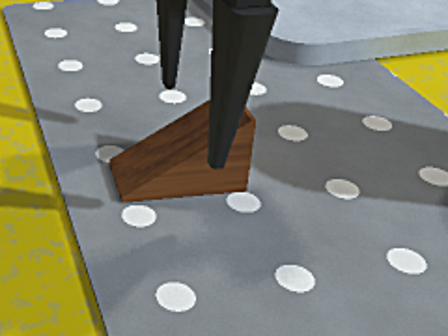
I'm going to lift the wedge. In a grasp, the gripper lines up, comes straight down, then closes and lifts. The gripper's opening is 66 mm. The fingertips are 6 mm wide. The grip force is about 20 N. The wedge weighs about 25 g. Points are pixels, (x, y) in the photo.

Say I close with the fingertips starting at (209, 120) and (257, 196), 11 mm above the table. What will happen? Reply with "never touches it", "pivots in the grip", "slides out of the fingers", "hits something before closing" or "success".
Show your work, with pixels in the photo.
Way in: clear.
The fingers overlap it by 28 mm from their tips.
Width at the pads: 30 mm
Once gripped, the pads press on it head-on.
Weight: about 25 g
Center of mass: (195, 153), 18 mm horizontally from the middle of where it's gripped
The pads can hold that.
Answer: success
